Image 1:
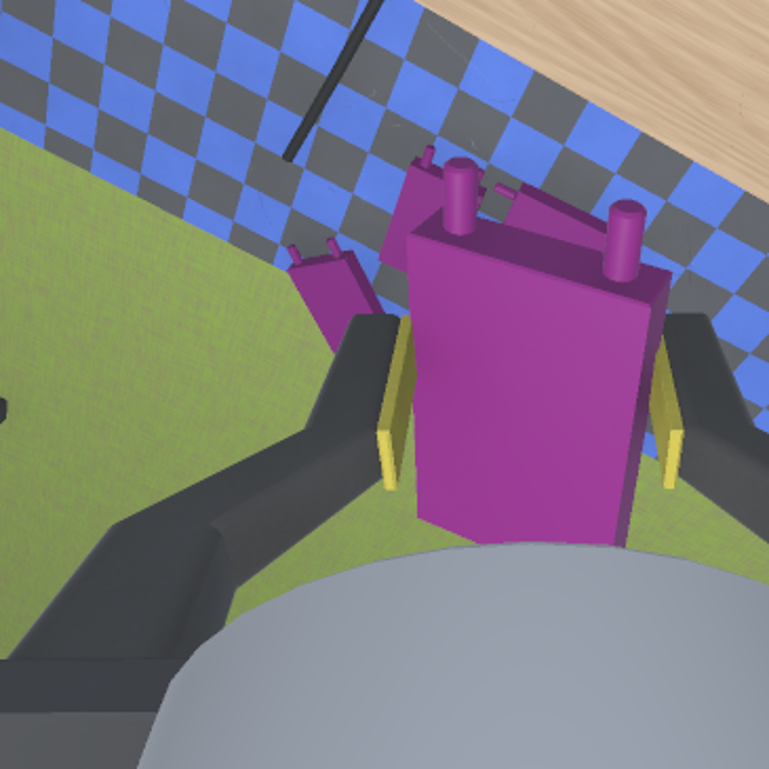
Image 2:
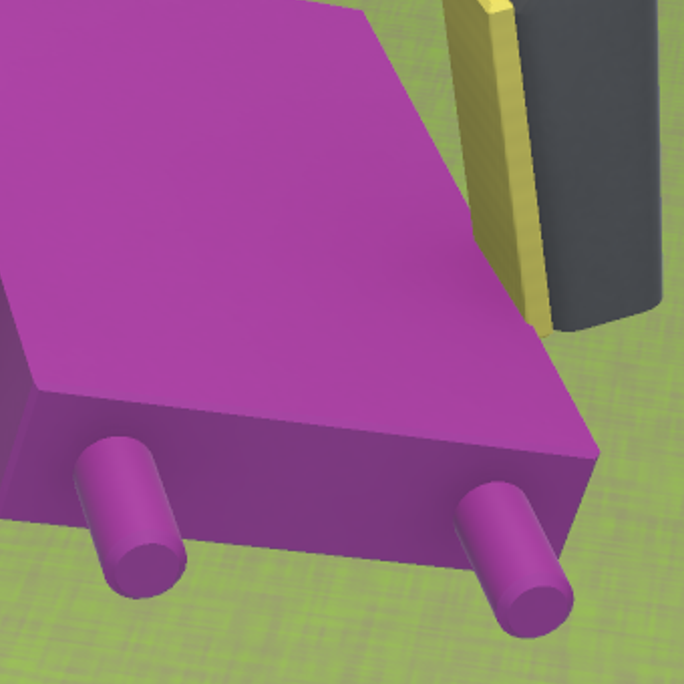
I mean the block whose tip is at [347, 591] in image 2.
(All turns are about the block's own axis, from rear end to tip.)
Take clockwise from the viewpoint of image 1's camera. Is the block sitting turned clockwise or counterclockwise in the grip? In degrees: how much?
Clockwise, 25°
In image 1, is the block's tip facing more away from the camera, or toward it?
Toward
